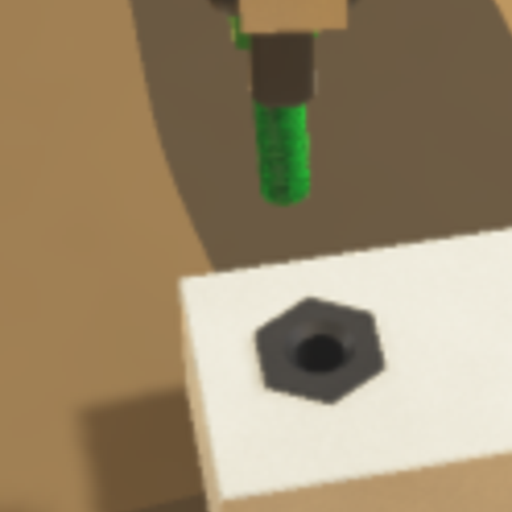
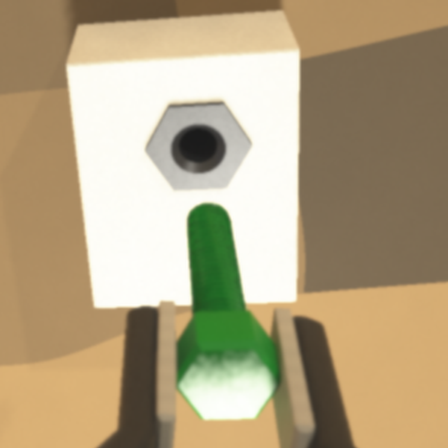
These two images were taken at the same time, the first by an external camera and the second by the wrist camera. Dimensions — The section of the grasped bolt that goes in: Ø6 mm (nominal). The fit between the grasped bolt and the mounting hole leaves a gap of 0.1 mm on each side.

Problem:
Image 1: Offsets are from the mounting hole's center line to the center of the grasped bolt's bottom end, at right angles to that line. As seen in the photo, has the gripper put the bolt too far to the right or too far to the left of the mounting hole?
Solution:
It has put it too far to the left.
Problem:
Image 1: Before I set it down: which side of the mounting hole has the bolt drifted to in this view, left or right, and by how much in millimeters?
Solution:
Left, 3.5 millimeters
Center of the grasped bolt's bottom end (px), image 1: (285, 189)
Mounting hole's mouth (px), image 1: (319, 346)
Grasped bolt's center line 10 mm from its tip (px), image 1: (280, 128)
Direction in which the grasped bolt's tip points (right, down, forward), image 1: [-0.03, 0.77, 0.64]
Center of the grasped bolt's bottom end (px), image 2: (208, 220)
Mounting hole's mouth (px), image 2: (198, 149)
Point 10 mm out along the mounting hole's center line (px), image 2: (200, 178)
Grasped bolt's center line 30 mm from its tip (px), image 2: (226, 374)
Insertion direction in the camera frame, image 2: [0.08, -0.44, 0.89]
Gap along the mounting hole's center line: 28.3 mm
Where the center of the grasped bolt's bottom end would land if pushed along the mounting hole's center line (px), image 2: (200, 129)
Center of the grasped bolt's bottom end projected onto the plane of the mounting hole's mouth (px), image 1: (291, 348)
